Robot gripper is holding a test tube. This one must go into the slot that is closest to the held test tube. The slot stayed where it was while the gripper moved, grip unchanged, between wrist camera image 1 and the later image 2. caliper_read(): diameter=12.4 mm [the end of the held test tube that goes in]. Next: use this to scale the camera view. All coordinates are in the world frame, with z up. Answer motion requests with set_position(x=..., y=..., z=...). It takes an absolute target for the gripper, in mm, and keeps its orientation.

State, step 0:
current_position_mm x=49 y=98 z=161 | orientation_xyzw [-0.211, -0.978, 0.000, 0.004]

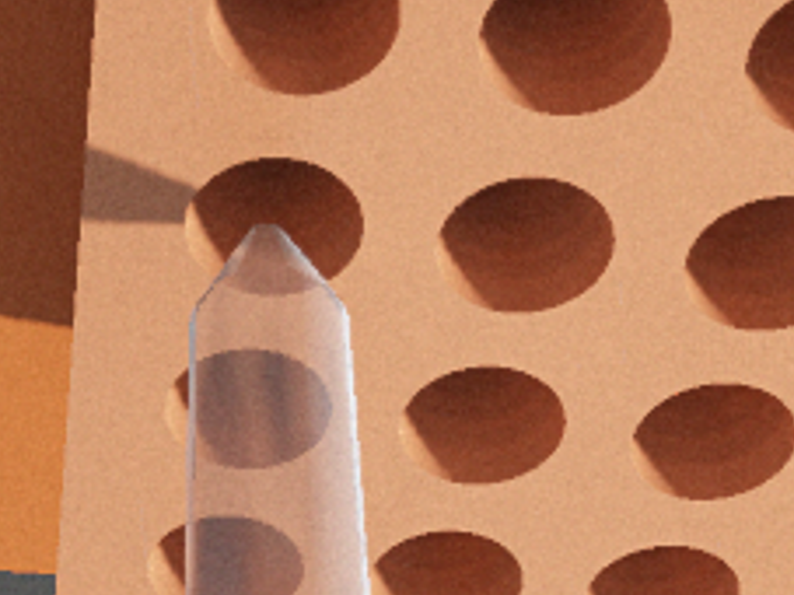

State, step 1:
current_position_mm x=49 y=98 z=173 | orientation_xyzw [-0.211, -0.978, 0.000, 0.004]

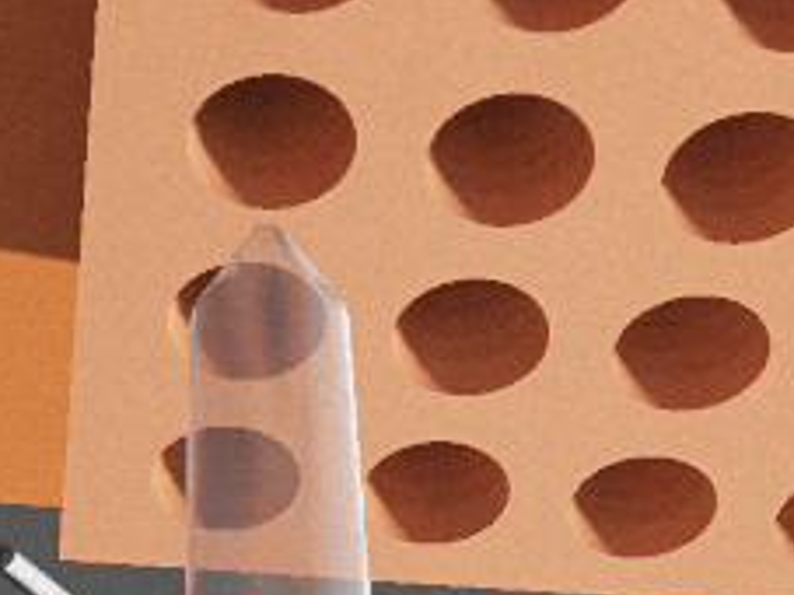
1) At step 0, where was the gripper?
x=49 y=98 z=161
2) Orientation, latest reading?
[-0.211, -0.978, 0.000, 0.004]
